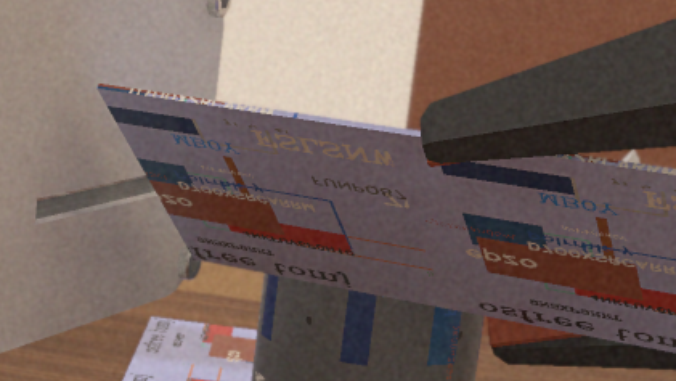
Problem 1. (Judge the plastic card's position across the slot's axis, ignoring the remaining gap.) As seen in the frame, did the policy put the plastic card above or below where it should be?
Above
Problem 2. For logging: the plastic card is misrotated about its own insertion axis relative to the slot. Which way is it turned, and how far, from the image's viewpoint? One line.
clockwise 36 degrees
